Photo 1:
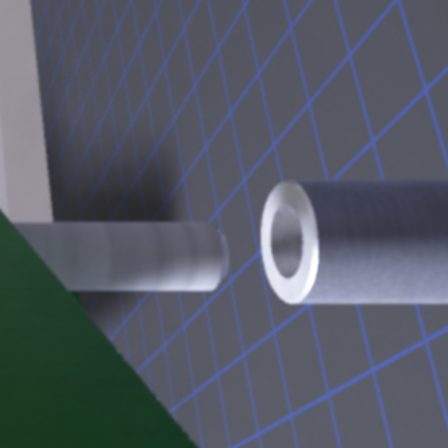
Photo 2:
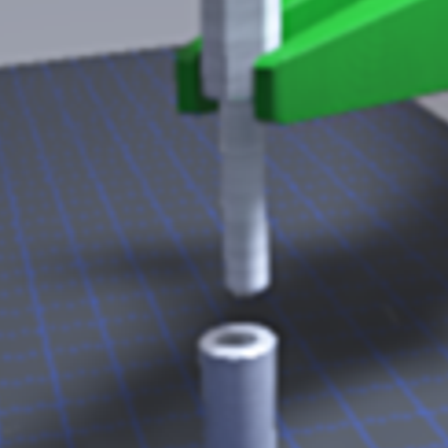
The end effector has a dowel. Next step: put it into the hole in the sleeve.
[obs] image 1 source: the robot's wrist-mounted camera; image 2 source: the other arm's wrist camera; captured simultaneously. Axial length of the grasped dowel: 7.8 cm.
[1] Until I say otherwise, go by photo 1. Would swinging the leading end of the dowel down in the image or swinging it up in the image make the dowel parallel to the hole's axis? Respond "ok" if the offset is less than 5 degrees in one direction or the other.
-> ok
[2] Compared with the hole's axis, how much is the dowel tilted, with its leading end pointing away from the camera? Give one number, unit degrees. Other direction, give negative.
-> 0
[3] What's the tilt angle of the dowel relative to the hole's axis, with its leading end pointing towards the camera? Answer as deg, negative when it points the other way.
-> 0
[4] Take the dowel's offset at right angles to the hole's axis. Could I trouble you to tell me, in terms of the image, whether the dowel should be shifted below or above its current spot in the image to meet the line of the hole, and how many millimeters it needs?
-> Above, 2 mm
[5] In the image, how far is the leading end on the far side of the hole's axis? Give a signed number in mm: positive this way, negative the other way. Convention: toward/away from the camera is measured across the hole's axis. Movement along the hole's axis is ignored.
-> -3
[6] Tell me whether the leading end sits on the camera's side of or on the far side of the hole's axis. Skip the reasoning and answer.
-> camera's side
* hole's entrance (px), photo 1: (286, 241)
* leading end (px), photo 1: (220, 256)
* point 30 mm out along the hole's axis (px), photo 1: (81, 241)
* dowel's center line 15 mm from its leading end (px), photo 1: (115, 256)
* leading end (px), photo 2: (246, 289)
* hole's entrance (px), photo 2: (236, 339)
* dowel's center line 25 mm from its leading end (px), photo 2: (243, 178)
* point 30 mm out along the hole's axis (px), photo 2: (232, 210)
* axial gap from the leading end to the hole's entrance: 11 mm
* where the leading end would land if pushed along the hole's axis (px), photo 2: (247, 334)
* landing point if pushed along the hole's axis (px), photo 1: (296, 255)
